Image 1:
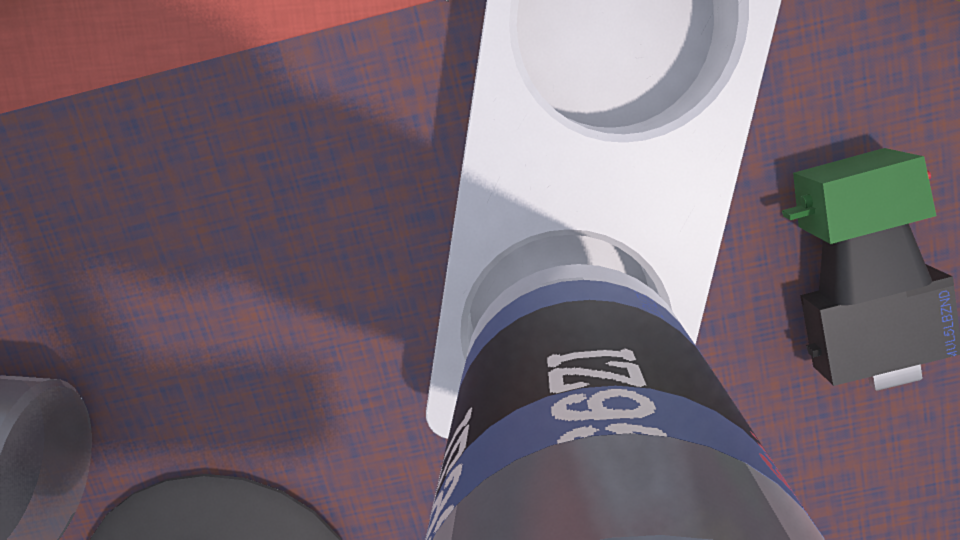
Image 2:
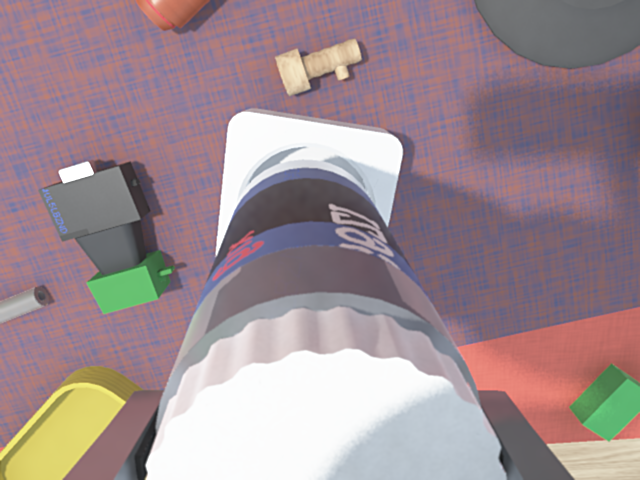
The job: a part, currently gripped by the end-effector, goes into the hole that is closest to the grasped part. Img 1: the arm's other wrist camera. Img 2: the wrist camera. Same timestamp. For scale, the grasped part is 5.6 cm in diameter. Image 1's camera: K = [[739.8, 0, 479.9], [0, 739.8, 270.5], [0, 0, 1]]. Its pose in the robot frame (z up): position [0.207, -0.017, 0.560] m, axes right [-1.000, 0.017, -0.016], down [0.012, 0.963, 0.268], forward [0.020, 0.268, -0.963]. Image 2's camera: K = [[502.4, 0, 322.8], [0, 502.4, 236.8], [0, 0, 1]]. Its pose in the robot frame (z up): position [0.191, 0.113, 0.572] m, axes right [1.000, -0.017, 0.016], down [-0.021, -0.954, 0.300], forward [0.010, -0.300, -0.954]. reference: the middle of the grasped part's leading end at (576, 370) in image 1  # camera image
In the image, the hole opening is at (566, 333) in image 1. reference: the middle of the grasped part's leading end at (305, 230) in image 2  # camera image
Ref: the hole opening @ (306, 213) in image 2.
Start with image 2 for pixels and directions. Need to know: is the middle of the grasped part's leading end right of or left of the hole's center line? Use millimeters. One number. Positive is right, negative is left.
0
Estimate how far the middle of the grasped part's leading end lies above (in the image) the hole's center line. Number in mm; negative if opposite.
0
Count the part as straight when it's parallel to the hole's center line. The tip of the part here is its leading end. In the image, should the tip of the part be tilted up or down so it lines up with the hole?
down
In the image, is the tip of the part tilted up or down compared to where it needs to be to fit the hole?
up
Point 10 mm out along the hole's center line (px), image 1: (570, 346)
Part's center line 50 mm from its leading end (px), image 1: (594, 468)
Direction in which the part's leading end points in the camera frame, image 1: [0.06, -0.24, 0.97]
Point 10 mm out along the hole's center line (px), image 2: (305, 219)
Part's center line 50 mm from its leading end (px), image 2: (309, 284)
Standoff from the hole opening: 26 mm
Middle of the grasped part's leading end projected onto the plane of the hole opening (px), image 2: (306, 213)
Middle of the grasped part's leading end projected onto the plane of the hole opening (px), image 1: (566, 333)
